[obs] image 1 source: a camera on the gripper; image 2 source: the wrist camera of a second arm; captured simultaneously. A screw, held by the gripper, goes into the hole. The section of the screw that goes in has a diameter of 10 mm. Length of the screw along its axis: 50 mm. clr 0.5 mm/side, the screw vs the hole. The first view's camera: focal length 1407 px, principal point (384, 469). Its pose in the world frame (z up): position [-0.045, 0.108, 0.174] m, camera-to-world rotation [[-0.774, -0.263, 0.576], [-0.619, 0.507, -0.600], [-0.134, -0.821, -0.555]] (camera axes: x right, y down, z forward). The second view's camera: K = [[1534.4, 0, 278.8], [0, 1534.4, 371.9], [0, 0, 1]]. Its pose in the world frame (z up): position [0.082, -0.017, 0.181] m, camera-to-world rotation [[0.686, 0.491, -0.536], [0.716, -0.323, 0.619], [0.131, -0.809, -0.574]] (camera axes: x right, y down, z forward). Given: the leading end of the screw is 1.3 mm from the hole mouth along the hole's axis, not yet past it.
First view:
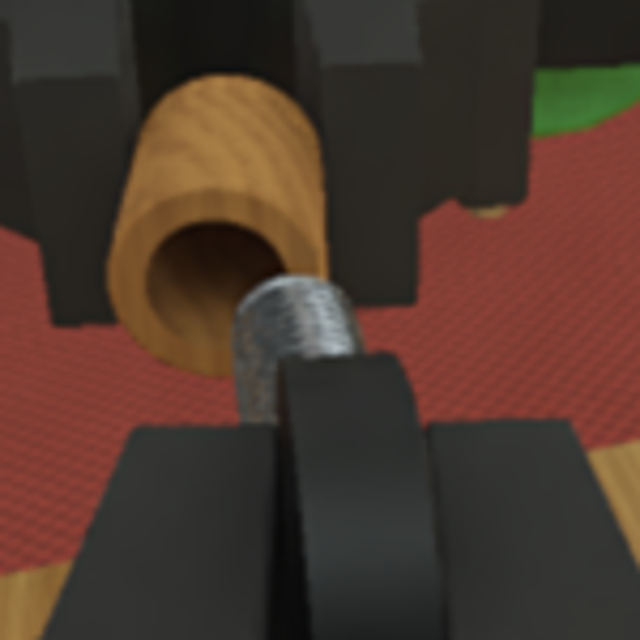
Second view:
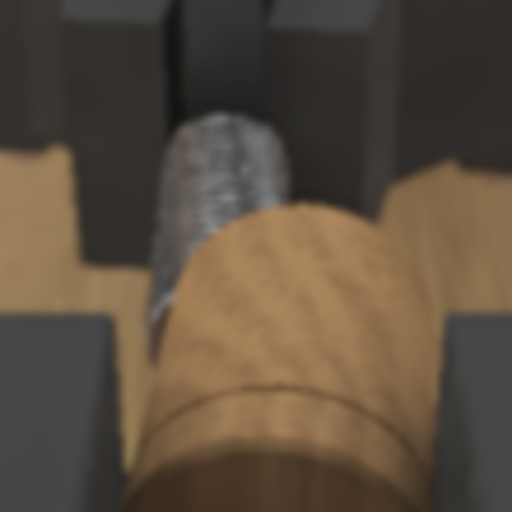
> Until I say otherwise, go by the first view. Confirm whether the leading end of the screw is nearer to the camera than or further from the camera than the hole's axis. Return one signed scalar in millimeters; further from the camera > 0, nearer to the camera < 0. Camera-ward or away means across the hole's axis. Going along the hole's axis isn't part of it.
+3

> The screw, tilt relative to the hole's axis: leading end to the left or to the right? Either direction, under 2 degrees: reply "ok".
Left

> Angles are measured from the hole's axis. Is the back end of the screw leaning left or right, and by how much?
Right, 5°
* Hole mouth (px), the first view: (217, 286)
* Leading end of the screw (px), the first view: (294, 331)
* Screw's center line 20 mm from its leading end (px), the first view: (321, 479)
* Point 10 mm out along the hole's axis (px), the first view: (211, 351)
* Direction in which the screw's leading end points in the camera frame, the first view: [-0.14, -0.56, 0.82]
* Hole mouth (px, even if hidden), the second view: (303, 318)
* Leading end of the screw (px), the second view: (217, 346)
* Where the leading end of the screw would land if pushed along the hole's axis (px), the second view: (215, 358)
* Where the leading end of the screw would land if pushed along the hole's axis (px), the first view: (294, 323)
